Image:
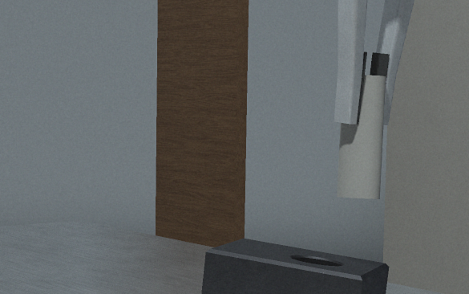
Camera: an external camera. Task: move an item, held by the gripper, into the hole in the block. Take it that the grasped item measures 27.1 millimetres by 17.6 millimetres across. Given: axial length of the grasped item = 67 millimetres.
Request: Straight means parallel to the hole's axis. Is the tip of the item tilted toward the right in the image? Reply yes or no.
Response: yes

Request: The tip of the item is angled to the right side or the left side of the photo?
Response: It is angled to the right side.

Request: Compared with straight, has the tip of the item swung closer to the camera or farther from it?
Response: closer

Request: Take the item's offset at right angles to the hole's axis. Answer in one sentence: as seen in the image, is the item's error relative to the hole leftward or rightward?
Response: Its error is rightward.

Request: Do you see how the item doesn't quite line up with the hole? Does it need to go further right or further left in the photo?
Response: It needs to go further left.
